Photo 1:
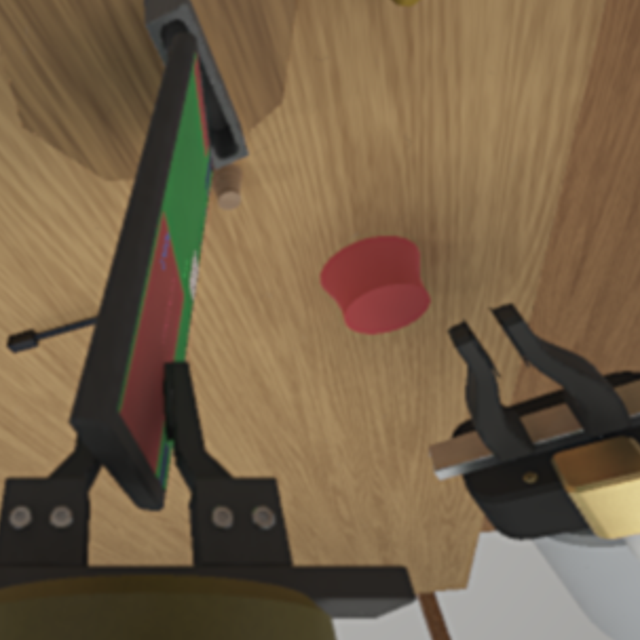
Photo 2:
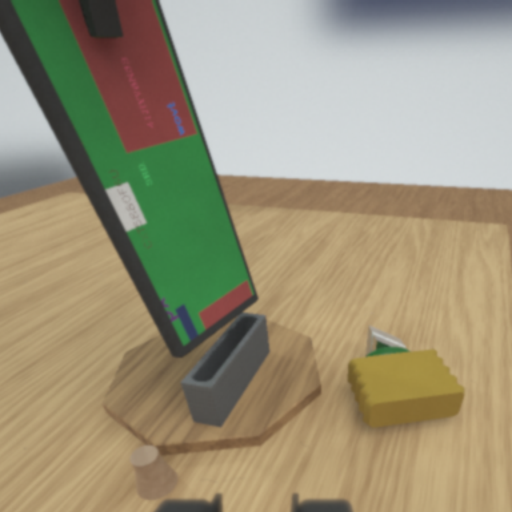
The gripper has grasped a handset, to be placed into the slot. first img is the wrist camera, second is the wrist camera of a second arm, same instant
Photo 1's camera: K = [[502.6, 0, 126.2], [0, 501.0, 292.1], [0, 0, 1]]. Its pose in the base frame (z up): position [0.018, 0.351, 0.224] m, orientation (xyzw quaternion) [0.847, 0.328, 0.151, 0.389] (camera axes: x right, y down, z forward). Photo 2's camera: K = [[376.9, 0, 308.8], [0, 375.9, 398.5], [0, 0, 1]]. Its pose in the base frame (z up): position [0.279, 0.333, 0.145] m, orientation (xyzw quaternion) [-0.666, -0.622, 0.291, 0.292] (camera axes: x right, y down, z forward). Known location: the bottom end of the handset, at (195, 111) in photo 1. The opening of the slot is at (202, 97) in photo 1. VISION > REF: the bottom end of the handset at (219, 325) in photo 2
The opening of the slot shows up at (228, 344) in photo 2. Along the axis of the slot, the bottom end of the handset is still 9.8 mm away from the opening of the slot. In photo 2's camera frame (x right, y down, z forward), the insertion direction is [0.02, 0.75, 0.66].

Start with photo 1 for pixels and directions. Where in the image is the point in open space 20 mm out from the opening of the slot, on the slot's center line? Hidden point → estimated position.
(208, 124)
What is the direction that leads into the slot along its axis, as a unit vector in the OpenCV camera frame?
[0.00, -0.76, 0.65]
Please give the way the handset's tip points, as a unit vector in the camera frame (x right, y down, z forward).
[0.19, -0.80, 0.56]
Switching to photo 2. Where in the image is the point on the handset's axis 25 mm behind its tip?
(200, 279)
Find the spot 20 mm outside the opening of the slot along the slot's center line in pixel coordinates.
(221, 310)
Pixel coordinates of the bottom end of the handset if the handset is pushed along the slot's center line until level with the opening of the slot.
(222, 342)
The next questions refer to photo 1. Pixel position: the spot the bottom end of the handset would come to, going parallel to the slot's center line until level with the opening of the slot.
(192, 98)
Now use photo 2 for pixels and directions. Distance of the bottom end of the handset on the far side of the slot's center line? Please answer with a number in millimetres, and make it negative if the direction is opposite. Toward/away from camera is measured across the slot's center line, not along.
+3
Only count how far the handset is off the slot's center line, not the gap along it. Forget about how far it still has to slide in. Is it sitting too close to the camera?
No
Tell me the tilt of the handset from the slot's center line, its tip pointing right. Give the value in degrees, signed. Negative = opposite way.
+10
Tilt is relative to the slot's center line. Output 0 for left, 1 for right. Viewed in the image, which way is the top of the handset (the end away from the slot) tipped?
0
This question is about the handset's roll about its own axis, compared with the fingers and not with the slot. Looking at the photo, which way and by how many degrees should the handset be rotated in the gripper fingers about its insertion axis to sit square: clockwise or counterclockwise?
clockwise, 13°
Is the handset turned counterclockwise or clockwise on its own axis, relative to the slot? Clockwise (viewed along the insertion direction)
Clockwise
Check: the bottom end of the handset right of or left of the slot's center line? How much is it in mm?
2 mm left
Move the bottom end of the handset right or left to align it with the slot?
Right
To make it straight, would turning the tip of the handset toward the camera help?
No
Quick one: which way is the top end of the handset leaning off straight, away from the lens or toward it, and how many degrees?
Away from the lens, 7°
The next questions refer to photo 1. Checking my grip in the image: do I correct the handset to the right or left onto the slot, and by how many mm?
Right, 4 mm
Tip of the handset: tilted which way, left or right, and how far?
12° to the right
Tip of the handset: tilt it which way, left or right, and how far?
12° to the left
